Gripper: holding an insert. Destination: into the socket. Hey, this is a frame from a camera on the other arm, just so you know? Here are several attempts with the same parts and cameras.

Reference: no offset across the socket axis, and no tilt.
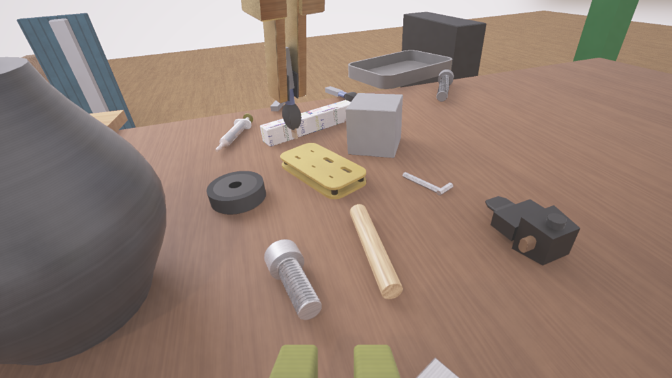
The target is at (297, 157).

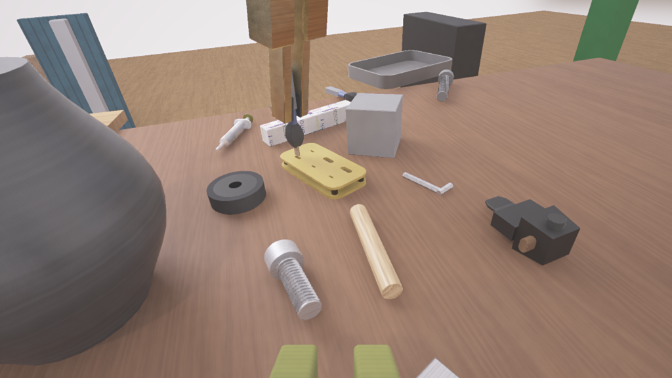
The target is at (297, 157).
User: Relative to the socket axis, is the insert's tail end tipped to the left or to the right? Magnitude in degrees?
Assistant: 0°
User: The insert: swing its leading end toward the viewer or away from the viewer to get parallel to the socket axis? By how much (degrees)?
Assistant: 0°
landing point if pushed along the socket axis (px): (297, 157)
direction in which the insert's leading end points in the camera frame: [0.06, 0.82, 0.56]
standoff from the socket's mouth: 2.0 mm

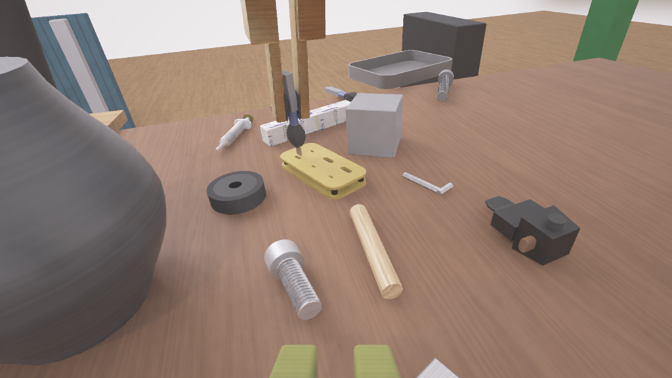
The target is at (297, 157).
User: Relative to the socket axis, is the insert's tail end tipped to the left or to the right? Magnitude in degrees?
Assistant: left, 2°
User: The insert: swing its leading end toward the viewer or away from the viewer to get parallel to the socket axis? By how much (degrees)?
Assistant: toward, 6°
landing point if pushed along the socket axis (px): (299, 156)
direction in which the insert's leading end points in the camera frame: [0.07, 0.76, 0.65]
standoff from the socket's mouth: 2.3 mm

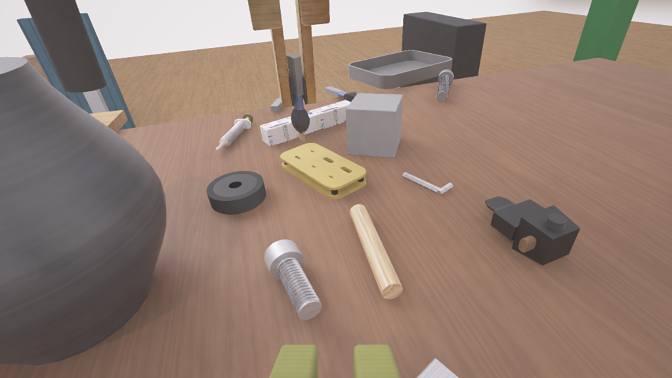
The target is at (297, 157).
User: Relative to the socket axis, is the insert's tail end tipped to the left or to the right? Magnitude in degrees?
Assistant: right, 1°
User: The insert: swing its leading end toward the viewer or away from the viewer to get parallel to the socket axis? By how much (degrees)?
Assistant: toward, 6°
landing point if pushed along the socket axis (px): (304, 152)
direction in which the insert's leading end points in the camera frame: [0.02, 0.76, 0.65]
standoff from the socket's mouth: 11.7 mm
